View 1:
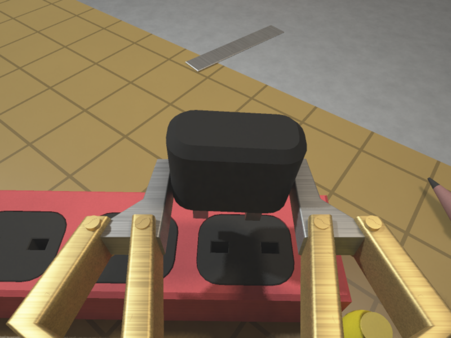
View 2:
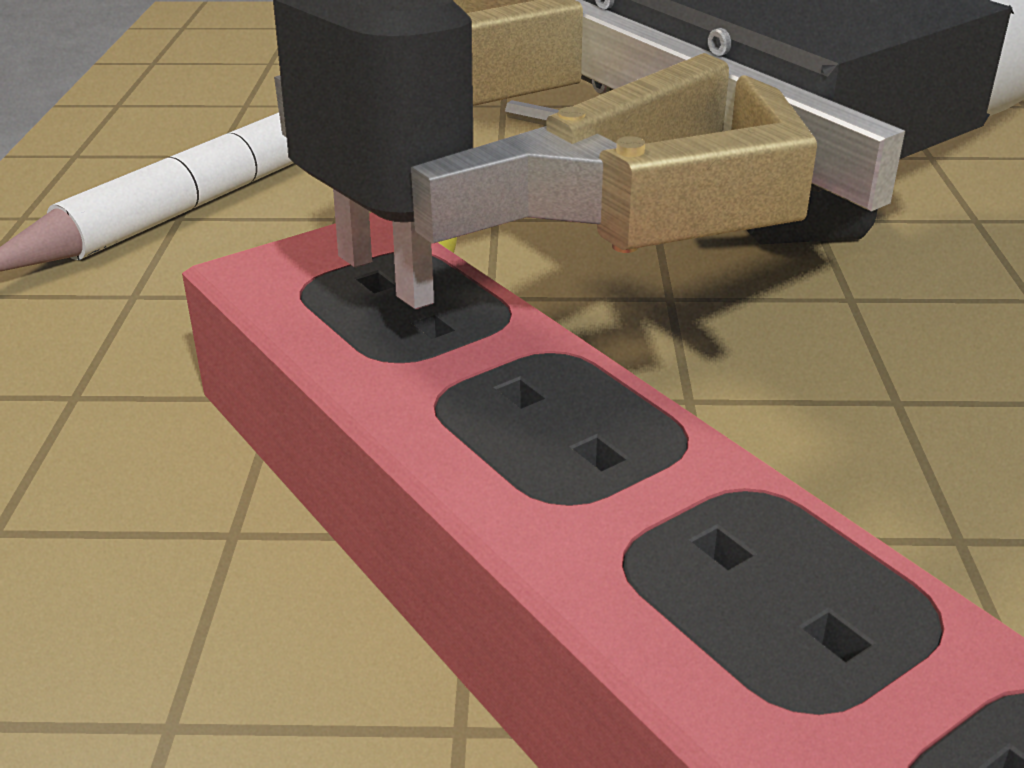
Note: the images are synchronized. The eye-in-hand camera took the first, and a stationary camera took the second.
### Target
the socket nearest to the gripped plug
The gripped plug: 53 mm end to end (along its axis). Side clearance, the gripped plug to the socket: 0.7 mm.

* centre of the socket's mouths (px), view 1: (244, 247)
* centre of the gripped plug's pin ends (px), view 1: (226, 216)
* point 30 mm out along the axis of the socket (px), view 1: (249, 210)
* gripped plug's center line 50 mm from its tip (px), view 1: (236, 136)
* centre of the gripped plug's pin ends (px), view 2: (384, 280)
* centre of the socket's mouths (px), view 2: (403, 302)
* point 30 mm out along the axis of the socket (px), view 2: (394, 163)
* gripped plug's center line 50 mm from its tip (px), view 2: (368, 7)
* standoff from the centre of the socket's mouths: 11.5 mm
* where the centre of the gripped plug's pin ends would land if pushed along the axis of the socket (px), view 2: (388, 333)
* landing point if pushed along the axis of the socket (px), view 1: (226, 229)
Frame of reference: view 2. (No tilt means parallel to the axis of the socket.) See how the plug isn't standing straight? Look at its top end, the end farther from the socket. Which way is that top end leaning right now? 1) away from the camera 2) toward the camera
1
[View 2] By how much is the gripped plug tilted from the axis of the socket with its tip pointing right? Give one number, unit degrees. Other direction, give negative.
-0.8
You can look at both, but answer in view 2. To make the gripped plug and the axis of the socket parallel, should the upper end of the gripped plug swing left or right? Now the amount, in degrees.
left, 0.8 degrees
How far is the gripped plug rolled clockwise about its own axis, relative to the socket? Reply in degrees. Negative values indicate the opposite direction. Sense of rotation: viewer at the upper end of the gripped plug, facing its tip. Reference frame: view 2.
0.0
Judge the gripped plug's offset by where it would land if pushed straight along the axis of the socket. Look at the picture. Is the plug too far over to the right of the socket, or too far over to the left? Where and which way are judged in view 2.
left
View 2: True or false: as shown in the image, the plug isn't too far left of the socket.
False
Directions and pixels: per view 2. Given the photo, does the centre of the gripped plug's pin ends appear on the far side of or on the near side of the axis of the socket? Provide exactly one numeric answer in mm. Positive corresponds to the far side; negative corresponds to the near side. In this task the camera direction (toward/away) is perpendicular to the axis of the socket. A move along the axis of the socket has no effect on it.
-11.5
